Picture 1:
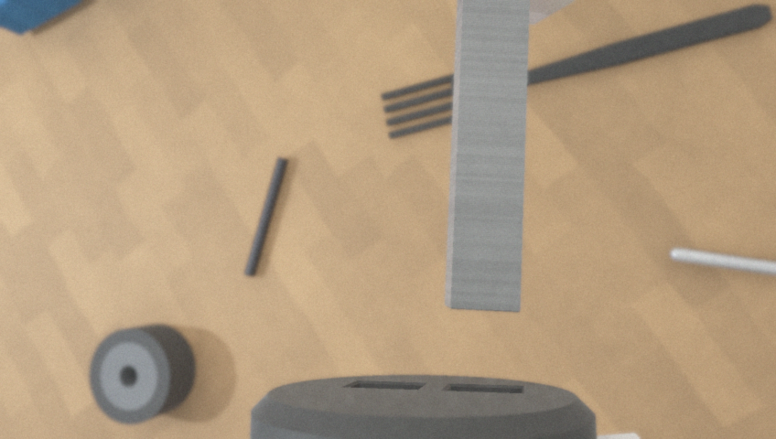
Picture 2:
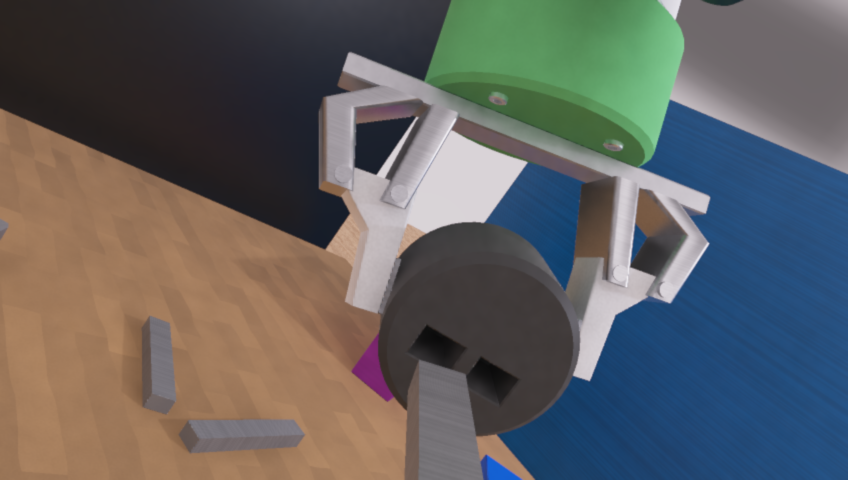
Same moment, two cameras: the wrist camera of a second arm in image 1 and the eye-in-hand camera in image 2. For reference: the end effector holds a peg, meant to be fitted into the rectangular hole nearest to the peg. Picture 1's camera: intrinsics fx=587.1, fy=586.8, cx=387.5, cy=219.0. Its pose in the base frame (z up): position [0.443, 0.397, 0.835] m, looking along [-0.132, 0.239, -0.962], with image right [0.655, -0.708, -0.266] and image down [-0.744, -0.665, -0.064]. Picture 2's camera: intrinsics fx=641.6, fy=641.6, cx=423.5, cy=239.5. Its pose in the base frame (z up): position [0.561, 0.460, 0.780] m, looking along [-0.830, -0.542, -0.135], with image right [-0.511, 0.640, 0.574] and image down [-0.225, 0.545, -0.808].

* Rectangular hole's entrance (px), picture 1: (484, 388)
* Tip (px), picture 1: (480, 309)
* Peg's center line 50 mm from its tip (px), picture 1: (491, 21)
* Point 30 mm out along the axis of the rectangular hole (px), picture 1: (480, 205)
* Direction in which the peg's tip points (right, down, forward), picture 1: [-0.05, 1.00, -0.08]
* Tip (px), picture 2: (436, 382)
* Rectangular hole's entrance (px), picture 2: (436, 350)
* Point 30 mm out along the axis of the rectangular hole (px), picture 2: (443, 416)
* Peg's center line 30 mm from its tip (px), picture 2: (440, 450)
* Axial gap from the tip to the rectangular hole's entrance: 13 mm
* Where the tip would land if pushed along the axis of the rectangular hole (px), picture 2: (434, 357)
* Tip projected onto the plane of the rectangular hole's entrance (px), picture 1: (482, 386)
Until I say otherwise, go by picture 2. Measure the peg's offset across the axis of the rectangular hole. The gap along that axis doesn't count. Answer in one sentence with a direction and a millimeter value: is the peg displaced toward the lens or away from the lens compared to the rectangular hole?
It is displaced 2 mm away from the lens.
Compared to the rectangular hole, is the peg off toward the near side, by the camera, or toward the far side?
Toward the far side, 2 mm.
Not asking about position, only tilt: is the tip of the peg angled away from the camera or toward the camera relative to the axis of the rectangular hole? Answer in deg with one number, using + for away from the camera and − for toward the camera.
5
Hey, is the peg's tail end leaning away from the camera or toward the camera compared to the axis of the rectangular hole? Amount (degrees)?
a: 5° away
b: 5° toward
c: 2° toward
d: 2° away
b
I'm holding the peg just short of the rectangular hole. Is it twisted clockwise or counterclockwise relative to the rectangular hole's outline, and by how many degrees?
Counterclockwise, 15 degrees.
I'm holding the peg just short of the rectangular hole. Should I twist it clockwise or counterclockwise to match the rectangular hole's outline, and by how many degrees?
Clockwise, 15 degrees.
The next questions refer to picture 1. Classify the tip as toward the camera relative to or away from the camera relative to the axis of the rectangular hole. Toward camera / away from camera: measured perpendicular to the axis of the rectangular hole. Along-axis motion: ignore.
Away
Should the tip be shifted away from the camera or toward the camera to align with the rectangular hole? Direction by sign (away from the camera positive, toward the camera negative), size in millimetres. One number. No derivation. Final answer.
-2
